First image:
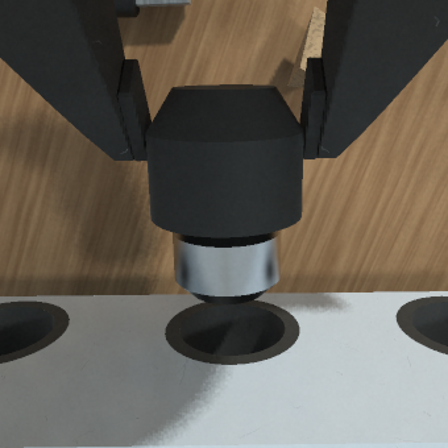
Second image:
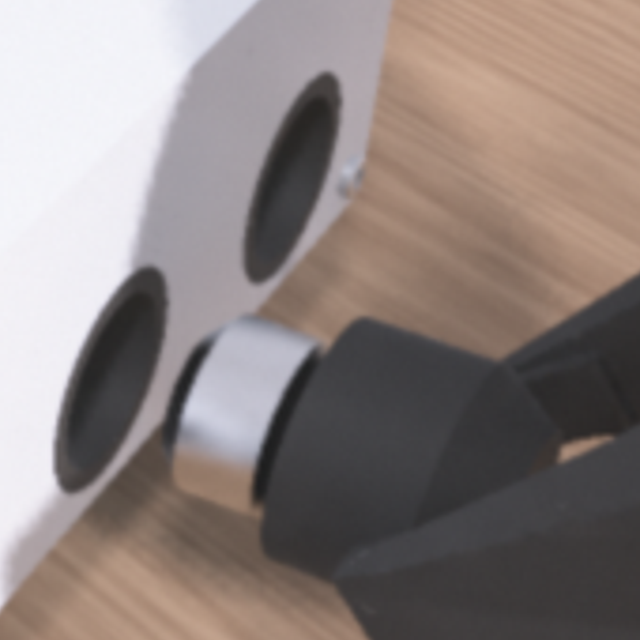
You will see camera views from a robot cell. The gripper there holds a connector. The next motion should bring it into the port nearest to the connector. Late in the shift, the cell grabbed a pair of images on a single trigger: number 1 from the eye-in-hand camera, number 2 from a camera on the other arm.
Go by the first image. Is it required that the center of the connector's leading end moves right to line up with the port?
Yes

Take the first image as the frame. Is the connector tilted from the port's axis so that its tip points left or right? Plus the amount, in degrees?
0°

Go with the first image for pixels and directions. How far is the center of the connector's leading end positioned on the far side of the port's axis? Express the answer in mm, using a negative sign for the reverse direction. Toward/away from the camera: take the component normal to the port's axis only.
-1.6

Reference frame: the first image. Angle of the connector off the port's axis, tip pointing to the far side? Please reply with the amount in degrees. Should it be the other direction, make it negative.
0
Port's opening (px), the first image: [232, 327]
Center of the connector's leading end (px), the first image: [228, 288]
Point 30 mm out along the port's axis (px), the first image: [229, 170]
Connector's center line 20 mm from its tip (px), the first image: [226, 179]
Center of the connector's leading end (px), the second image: [192, 393]
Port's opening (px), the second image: [111, 381]
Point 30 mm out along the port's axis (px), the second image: [382, 481]
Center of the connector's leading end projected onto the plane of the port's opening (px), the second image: [115, 365]
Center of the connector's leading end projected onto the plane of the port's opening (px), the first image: [229, 332]
